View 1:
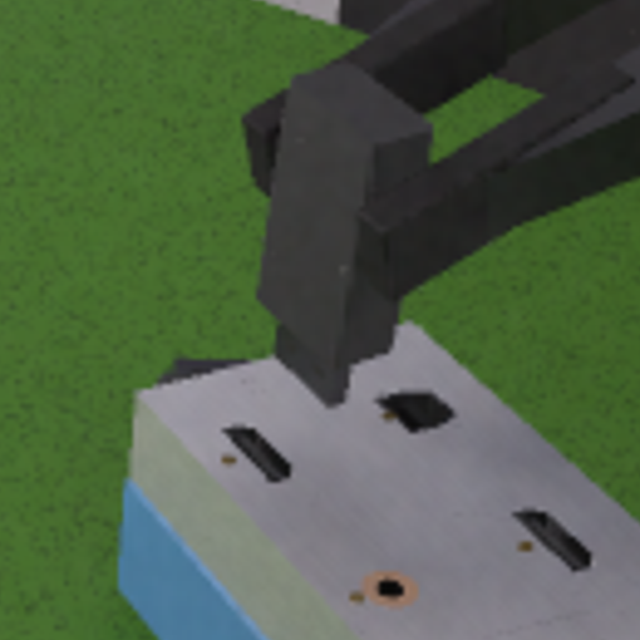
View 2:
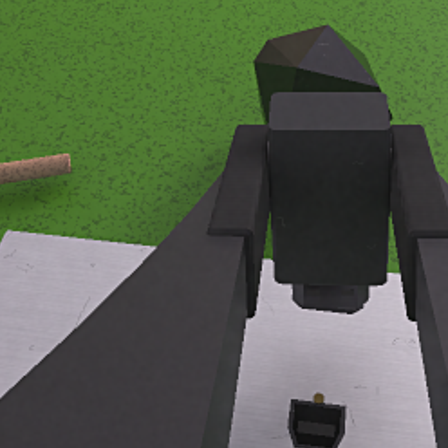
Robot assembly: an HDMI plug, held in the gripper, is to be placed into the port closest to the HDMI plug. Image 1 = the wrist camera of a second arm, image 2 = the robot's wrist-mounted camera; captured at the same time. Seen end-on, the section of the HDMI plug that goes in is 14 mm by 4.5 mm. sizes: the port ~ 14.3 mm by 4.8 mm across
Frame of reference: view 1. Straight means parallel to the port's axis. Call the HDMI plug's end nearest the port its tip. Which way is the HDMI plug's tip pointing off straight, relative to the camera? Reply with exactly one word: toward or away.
away
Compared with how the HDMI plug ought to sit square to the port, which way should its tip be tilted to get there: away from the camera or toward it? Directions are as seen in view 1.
Toward it
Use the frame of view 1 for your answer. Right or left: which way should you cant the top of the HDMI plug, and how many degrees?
Left, 2 degrees
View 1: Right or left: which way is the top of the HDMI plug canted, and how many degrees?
Right, 2 degrees
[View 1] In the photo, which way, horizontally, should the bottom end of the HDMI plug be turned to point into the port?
Right
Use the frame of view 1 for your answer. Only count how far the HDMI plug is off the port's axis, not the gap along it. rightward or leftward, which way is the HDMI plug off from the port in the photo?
rightward
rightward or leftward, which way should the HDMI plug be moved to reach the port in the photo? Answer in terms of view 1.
leftward
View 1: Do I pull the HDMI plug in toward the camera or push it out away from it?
Pull it in toward the camera, 5 mm.
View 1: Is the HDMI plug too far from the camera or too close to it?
Too far from the camera, by 5 mm.
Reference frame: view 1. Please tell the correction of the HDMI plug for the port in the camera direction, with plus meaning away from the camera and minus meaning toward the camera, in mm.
-5 mm
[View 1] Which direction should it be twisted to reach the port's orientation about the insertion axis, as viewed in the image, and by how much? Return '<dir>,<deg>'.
clockwise,4
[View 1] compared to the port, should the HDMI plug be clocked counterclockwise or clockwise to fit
clockwise
